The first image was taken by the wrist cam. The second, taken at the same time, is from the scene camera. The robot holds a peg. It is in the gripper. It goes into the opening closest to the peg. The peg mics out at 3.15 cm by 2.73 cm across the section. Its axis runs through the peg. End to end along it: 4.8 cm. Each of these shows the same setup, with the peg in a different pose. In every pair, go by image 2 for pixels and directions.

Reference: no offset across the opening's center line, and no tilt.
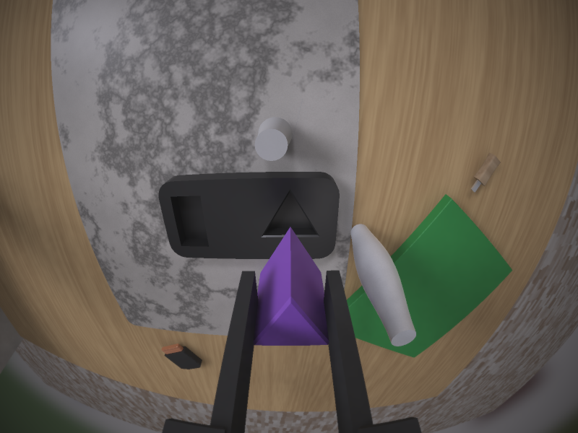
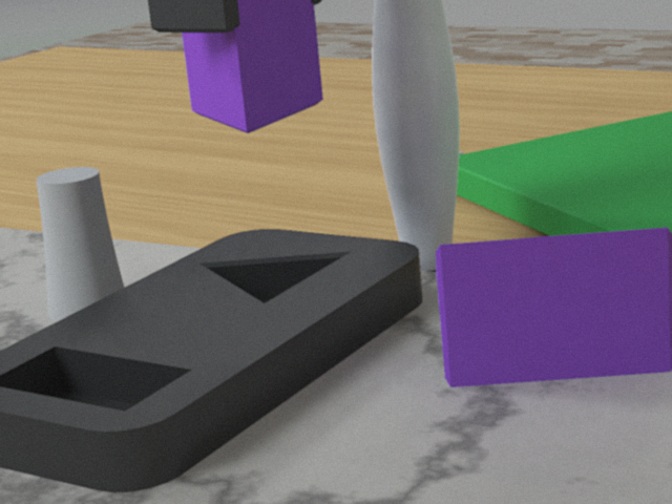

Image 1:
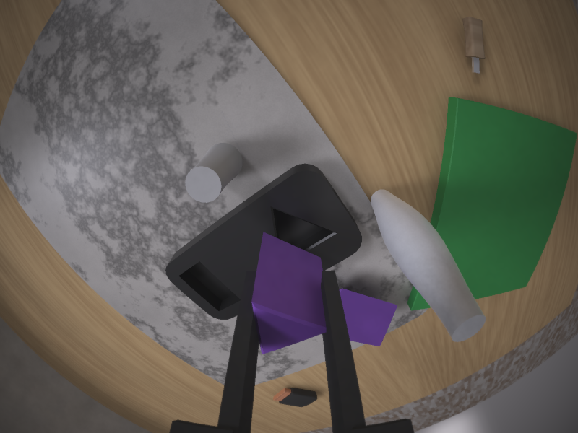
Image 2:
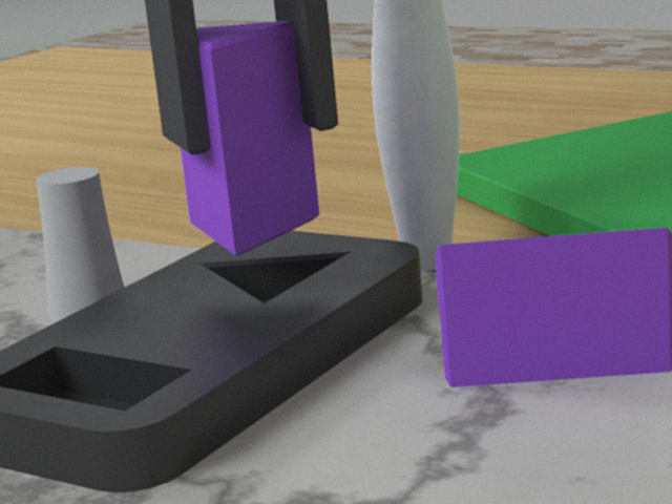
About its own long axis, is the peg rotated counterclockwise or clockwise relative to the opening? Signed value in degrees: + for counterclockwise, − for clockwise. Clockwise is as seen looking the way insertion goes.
-4
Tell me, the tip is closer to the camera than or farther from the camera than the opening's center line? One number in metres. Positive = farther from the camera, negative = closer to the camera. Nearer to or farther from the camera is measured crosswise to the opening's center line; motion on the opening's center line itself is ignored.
-0.006
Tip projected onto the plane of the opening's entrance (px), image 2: (254, 282)
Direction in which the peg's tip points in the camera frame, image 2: [0.09, 0.95, 0.31]

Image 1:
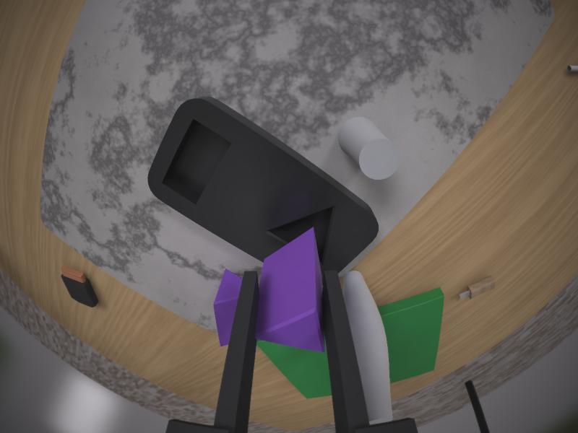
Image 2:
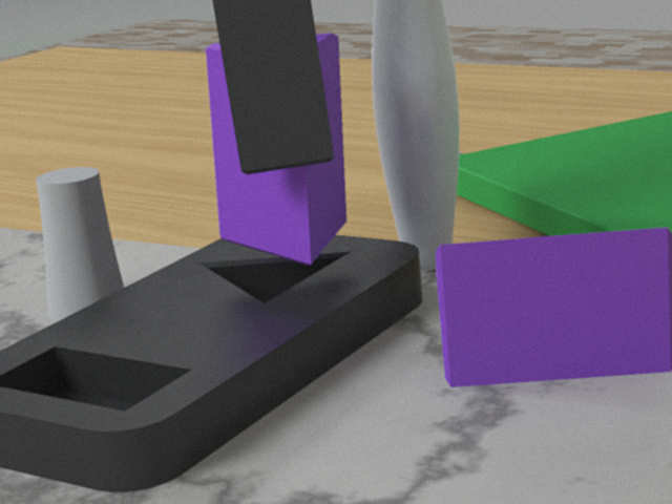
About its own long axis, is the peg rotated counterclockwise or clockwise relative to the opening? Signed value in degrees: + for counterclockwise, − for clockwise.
17
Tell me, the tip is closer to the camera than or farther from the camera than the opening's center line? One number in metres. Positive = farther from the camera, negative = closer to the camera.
-0.004
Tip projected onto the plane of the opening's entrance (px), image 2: (296, 274)
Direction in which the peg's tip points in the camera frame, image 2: [0.05, 0.95, 0.32]

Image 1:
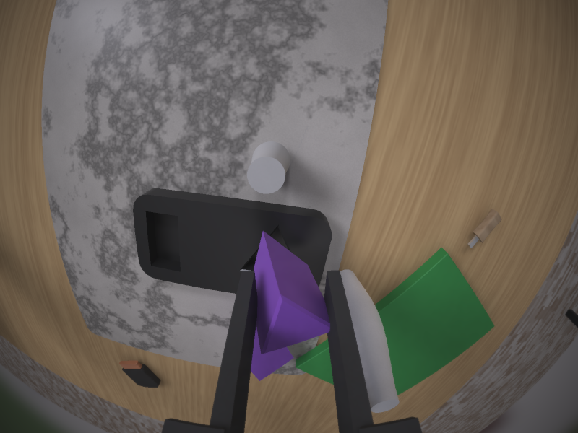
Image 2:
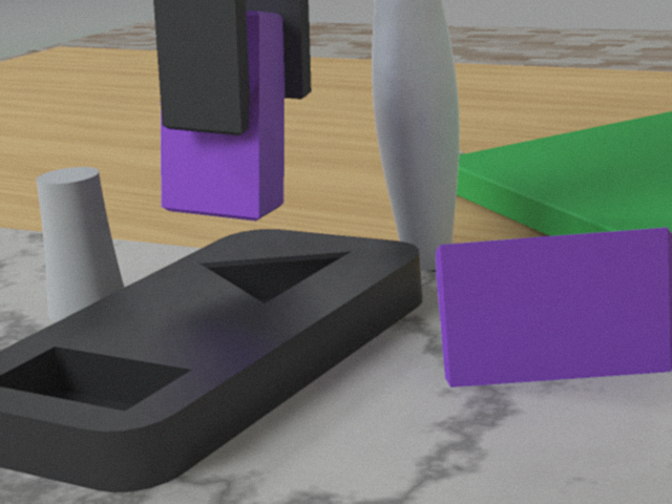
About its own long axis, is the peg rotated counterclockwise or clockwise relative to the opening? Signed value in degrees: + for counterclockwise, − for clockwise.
24
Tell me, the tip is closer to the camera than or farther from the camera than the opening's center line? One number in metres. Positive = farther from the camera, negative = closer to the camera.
0.005
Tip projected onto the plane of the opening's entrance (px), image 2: (241, 268)
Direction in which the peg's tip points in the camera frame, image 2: [-0.01, 0.99, 0.15]

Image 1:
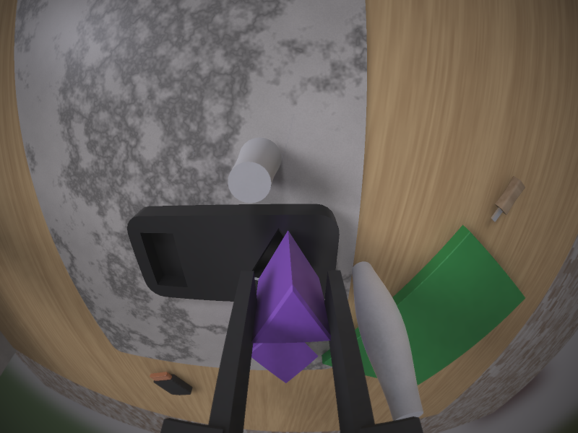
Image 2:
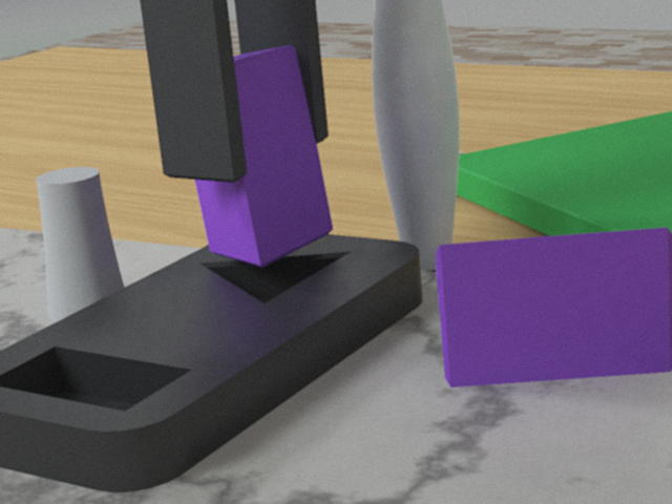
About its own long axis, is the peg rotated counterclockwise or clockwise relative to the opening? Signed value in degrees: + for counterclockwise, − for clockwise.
0
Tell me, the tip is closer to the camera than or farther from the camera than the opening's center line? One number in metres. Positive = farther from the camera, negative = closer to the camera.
0.006
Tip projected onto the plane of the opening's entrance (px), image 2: (270, 264)
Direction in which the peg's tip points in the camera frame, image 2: [0.19, 0.96, 0.21]

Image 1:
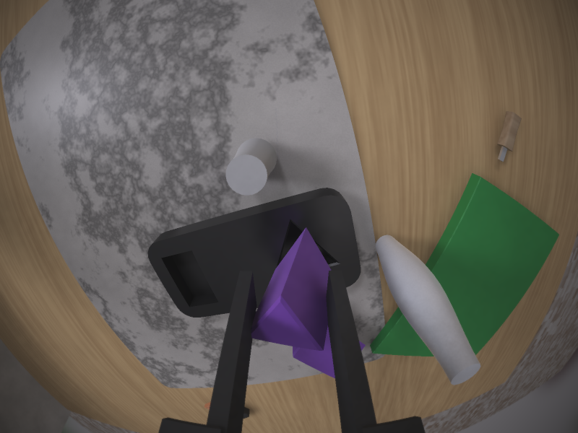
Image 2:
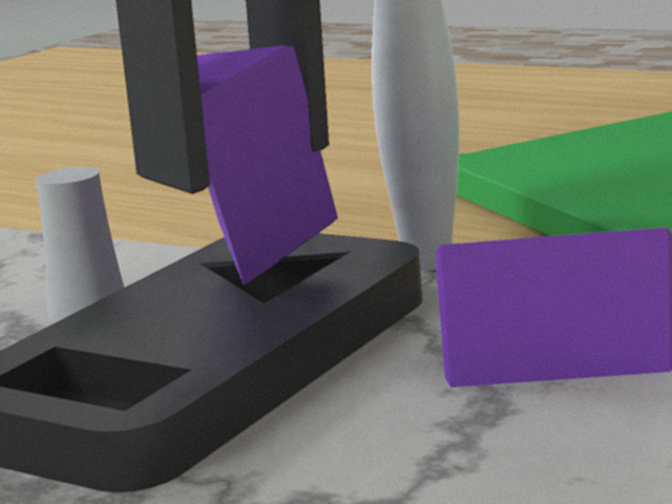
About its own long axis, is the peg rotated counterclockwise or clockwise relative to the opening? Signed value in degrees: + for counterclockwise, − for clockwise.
-15
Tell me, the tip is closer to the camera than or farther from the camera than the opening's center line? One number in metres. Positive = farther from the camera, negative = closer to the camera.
0.003
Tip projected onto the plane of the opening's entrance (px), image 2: (270, 267)
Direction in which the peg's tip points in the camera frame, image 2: [0.22, 0.84, 0.50]
